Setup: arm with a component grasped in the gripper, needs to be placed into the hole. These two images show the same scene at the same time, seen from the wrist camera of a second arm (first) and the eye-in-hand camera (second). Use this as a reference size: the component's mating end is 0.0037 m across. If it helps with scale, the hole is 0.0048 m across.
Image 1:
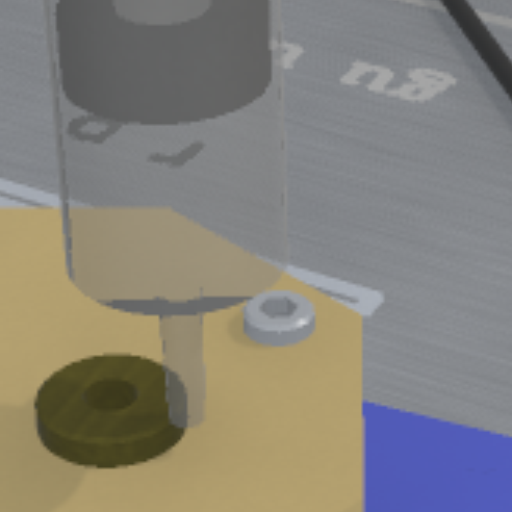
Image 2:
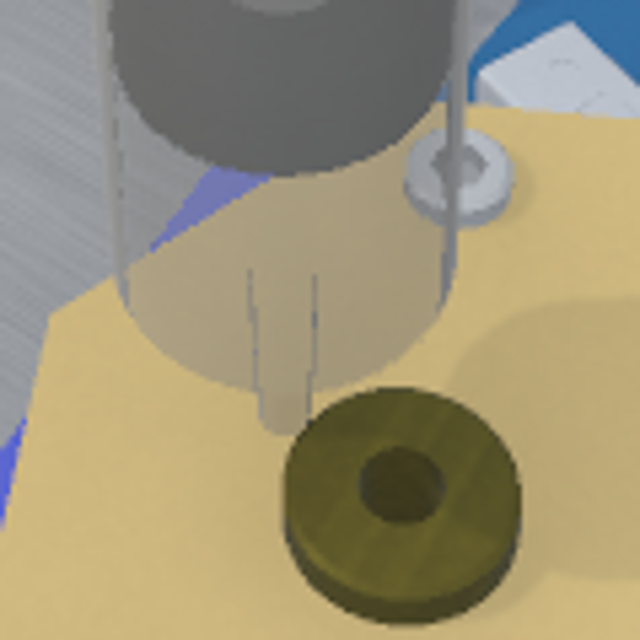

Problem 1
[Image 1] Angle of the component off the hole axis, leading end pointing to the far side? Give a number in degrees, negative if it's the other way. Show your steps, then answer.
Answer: Leading end at [187, 418]
30 mm back along its center line: [168, 98]
If it were straight, that would be at [171, 105]
The difference has a component of 7.1 px to the far side
At about 6.16 px/mm, that's 7.1 / 6.16 = 1.2 mm
Its back end leans asin(1.2 / 30) = 2° that way, so its leading end points to the near side
Answer: -2
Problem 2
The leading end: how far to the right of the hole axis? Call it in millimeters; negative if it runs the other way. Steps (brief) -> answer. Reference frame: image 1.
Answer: Leading end at [187, 418], hole at [110, 394]
Gap along the axis ≈ 0.2 mm
Pushed straight in, it lands at [187, 420]
Its miss has a component of 75.0 px right
Scale that way ≈ 11.74 px/mm
Offset = 75.0 / 11.74 = 6.4 mm
Answer: 6.4
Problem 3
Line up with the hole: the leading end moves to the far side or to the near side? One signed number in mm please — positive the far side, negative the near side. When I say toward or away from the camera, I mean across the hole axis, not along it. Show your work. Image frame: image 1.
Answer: Image 1: leading end at [187, 418], hole at [110, 394]
Image 2: leading end at [284, 412], hole at [401, 485]
Let g be the gap along the axis, d the offset away from image 1's camera, and s the offset to the right in image 1
s ≈ 6.4 mm
In image 1 it looks -2.4 mm out along the axis: 0.81 g + 0.58 d - 0.01 s = -2.4
In image 2 it looks 3.5 mm out along the axis: 0.55 g - 0.84 d - 0.04 s = 3.5
Solving: g = 0.2 mm, d = -4.3 mm
Answer: 4.3
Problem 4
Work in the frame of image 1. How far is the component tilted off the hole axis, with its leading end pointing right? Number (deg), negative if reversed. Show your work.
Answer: Leading end at [187, 418]
30 mm back along its center line: [168, 98]
If it were straight, that would be at [171, 105]
The difference has a component of 3.1 px left
At about 12.96 px/mm, that's 3.1 / 12.96 = 0.2 mm
Its back end leans asin(0.2 / 30) = 0° that way
Answer: 0
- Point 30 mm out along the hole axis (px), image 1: [88, 85]
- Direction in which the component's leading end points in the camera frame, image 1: [0.01, 0.85, 0.53]
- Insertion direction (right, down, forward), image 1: [0.00, 0.83, 0.57]
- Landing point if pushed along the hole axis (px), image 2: [284, 414]
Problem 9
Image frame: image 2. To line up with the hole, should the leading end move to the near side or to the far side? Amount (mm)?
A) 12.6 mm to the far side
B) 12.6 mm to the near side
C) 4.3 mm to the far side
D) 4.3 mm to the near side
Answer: D
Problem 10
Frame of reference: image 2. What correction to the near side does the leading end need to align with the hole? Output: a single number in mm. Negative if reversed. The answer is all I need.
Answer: 4.3
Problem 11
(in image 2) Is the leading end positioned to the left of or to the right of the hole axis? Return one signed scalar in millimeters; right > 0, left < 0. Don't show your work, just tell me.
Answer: -6.4
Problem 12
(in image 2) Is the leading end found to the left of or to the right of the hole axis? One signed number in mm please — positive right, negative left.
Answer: -6.4
